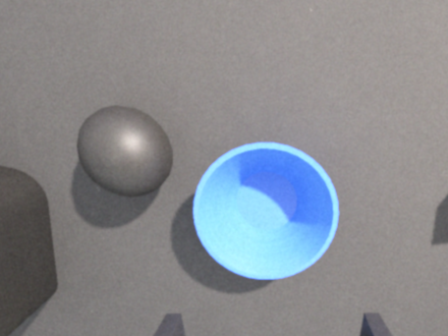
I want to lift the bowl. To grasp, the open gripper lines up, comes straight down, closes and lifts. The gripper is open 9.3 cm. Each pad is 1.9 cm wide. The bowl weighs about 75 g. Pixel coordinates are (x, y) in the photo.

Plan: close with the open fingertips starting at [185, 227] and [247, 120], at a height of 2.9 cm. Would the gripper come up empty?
Yes
